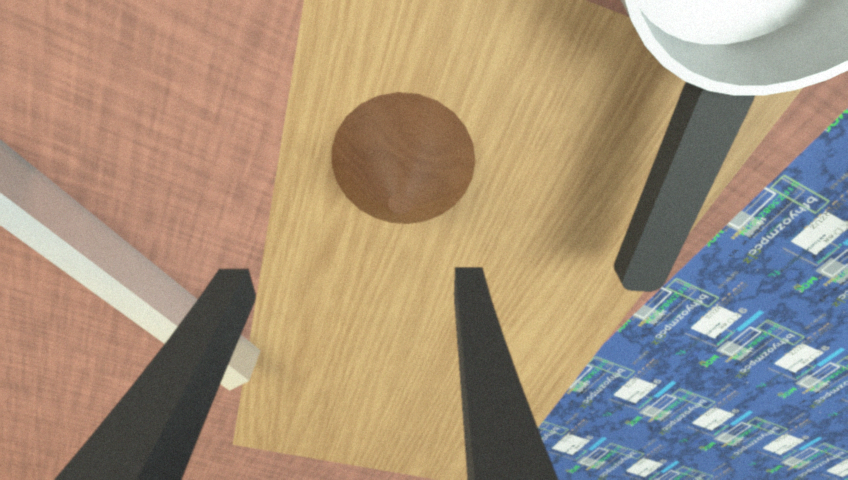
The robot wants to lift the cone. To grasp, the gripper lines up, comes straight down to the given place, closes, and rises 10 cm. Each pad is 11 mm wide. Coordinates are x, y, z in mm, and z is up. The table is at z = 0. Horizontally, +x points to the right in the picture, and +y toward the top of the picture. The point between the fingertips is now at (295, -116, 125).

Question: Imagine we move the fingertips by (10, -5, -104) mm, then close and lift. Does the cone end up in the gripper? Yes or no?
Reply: No

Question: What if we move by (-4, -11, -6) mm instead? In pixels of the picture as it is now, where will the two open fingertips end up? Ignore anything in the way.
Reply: (253, 299) and (438, 298)

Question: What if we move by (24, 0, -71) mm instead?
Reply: (370, 161) and (507, 161)

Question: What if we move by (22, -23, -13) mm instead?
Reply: (351, 310) and (520, 309)

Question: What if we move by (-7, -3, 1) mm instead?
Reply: (228, 294) and (428, 293)
